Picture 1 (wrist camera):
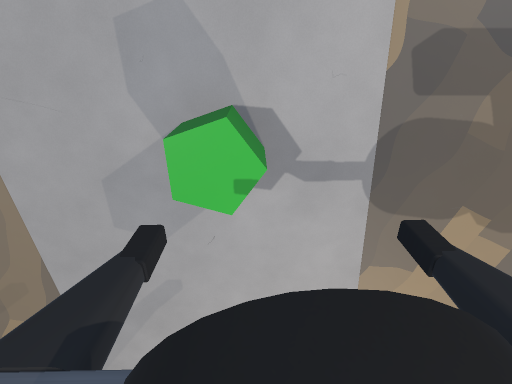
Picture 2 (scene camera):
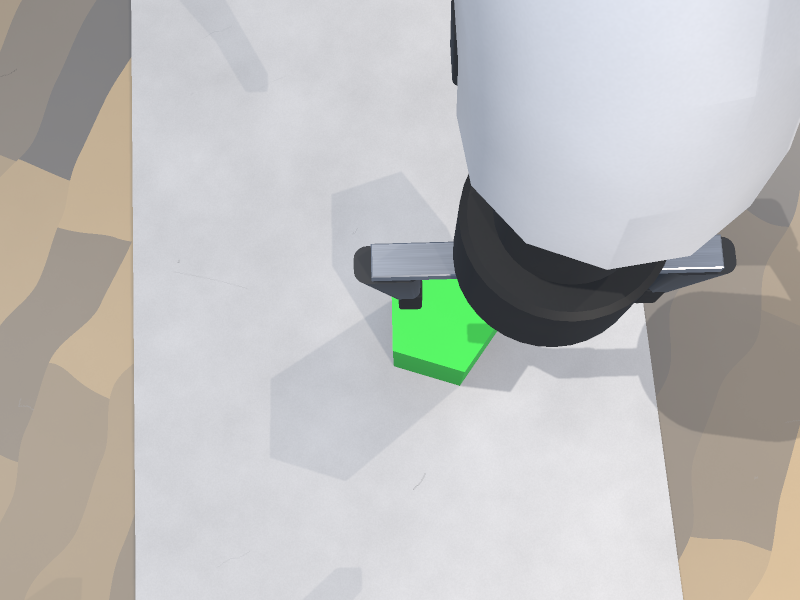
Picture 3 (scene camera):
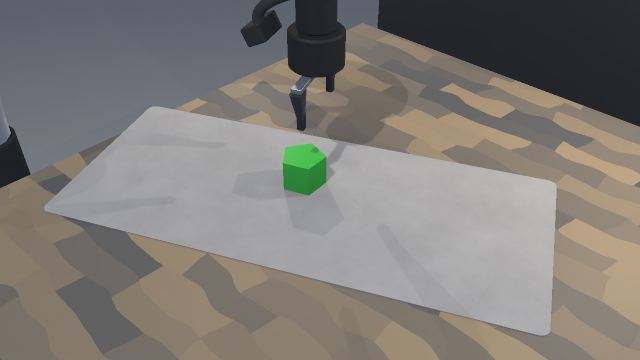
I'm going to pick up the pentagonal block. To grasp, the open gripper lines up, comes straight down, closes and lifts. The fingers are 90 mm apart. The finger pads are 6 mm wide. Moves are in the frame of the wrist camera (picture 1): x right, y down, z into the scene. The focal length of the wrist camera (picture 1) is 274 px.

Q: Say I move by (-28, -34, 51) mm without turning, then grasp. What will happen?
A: It's held firmly, and lifts cleanly.

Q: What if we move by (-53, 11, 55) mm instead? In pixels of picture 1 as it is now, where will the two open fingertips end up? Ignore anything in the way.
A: (106, 237) and (258, 234)

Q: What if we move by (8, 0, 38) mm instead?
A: (205, 222) and (376, 219)

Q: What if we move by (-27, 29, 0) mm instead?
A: (96, 309) and (328, 304)

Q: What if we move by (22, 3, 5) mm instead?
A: (224, 239) and (445, 235)

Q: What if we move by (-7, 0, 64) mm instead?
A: (189, 218) and (333, 215)

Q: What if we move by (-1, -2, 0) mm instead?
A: (163, 227) and (395, 223)
